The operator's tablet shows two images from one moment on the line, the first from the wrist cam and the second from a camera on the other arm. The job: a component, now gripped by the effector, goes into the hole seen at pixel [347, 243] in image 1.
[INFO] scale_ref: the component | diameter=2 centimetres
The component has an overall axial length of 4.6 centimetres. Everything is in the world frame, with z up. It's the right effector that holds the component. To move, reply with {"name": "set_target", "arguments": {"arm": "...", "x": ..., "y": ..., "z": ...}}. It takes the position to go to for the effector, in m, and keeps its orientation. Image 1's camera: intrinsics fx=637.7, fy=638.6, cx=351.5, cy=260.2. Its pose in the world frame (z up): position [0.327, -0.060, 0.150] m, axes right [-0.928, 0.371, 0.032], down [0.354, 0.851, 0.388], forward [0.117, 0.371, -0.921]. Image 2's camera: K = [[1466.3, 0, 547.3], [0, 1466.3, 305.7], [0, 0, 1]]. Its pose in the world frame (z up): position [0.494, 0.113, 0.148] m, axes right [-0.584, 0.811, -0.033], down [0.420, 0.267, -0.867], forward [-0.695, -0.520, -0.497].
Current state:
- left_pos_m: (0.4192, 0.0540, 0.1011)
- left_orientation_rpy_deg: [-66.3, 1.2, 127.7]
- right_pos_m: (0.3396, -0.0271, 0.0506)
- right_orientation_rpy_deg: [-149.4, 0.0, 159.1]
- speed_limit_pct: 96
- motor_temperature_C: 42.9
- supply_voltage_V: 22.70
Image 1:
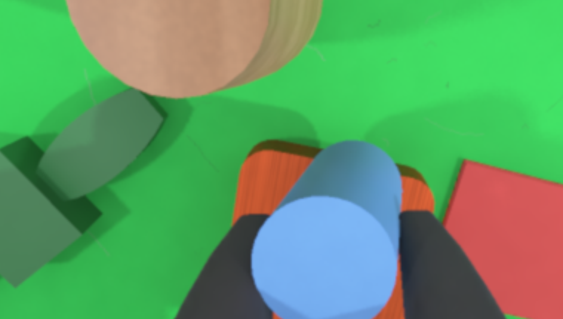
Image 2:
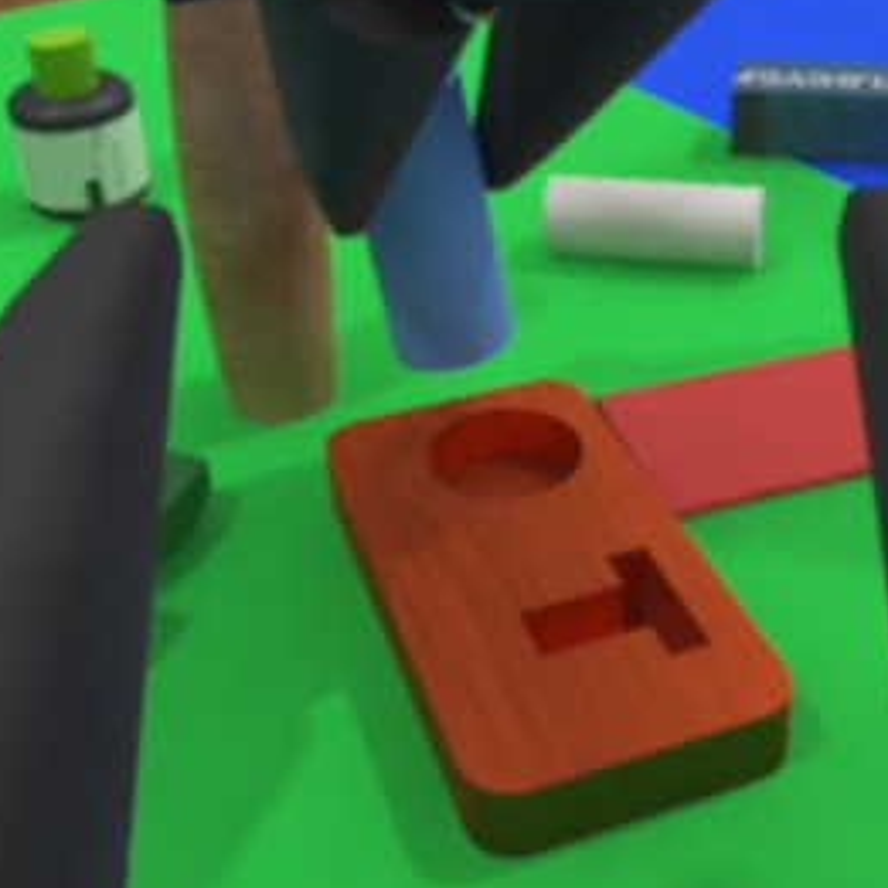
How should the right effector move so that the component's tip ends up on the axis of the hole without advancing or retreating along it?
{"name": "set_target", "arguments": {"arm": "right", "x": 0.3468, "y": -0.0117, "z": 0.0506}}
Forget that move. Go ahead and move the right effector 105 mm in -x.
{"name": "set_target", "arguments": {"arm": "right", "x": 0.2346, "y": -0.0271, "z": 0.0506}}
